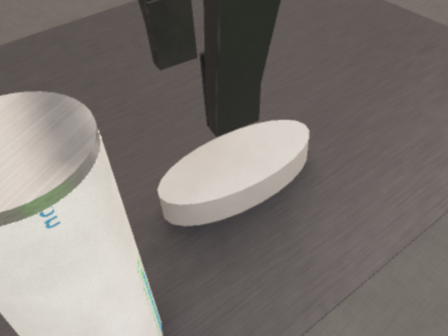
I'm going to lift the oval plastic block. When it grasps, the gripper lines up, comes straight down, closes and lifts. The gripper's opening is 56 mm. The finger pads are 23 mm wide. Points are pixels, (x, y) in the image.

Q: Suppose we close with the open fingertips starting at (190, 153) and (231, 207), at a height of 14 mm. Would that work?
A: Yes.
